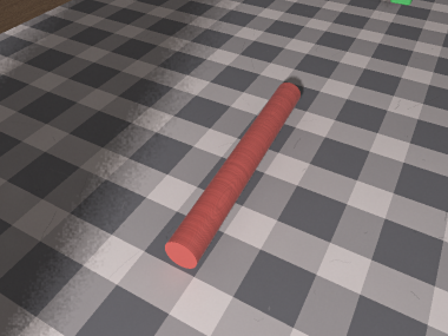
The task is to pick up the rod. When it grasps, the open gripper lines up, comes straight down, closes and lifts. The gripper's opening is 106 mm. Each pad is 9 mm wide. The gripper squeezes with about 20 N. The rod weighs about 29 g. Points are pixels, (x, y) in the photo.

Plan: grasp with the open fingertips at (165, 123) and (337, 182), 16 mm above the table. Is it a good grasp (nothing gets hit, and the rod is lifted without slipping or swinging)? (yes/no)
no
